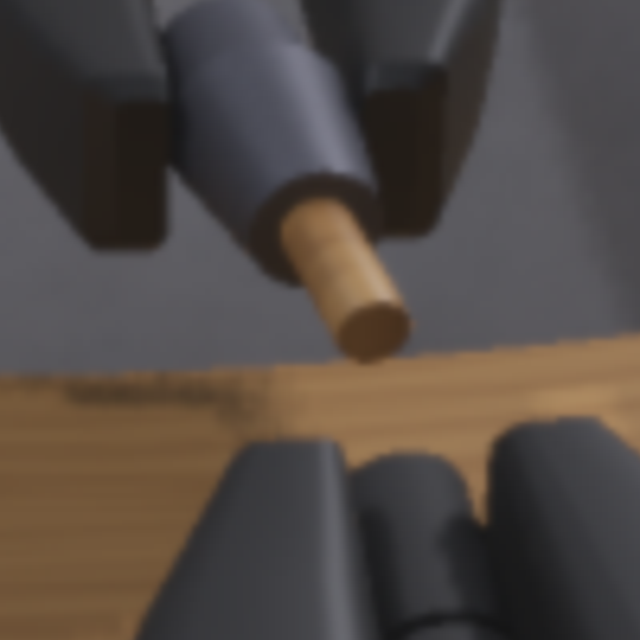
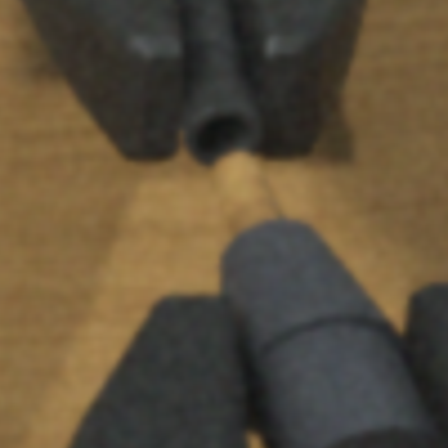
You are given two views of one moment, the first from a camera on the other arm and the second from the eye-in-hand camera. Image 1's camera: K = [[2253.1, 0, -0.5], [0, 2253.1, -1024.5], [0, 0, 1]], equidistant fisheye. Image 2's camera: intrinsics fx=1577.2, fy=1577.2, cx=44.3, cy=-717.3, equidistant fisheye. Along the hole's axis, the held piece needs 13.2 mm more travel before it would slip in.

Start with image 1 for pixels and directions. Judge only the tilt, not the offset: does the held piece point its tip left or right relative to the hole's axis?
right

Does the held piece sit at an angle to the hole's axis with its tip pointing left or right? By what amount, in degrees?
8° right

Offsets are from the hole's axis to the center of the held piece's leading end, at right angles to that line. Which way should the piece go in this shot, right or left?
It should go left.

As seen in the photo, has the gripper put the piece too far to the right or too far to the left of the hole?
It has put it too far to the right.

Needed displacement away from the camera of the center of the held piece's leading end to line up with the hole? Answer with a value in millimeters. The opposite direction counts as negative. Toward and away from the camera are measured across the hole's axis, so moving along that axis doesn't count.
3.7
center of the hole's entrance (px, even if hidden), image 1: [398, 500]
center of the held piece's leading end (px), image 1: [374, 332]
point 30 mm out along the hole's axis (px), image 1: [335, 251]
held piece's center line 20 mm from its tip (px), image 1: [297, 196]
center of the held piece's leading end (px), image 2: [235, 173]
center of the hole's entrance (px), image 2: [224, 139]
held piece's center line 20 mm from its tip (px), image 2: [287, 296]
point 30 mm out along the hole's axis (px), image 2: [252, 305]
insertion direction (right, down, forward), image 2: [0.02, 0.01, 1.00]
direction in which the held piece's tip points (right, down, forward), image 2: [-0.11, -0.03, 0.99]
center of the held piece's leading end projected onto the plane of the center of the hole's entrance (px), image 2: [224, 108]
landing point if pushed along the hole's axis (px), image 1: [405, 449]
